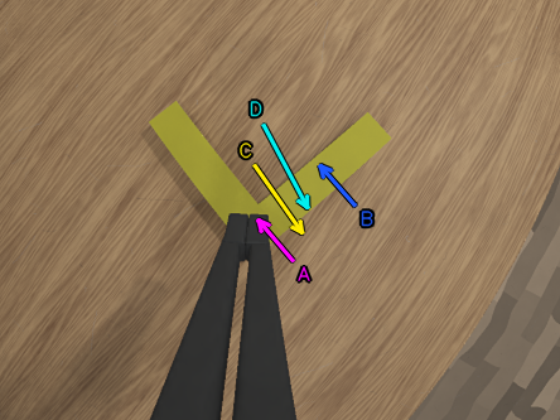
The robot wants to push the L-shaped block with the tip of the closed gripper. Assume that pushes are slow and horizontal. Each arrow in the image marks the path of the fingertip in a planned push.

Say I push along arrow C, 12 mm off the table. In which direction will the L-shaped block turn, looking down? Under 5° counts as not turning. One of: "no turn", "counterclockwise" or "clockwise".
no turn

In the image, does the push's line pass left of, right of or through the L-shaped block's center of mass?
Through it

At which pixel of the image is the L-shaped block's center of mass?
[264, 176]

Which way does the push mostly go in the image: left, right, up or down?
down
